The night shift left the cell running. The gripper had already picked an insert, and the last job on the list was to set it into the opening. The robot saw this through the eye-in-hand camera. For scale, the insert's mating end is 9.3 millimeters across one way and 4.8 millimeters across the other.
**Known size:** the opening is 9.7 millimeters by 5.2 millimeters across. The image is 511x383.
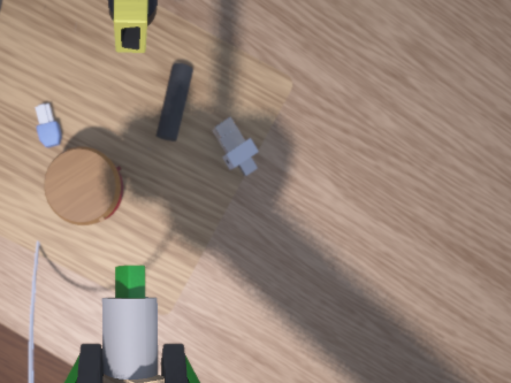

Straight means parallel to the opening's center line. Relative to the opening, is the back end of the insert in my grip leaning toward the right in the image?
Yes

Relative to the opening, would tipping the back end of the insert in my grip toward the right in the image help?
No

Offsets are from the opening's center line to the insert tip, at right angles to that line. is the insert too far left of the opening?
no

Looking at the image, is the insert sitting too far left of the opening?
No

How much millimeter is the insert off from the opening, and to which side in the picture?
1 mm to the right

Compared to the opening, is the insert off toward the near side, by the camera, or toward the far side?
Toward the near side, 2 mm.
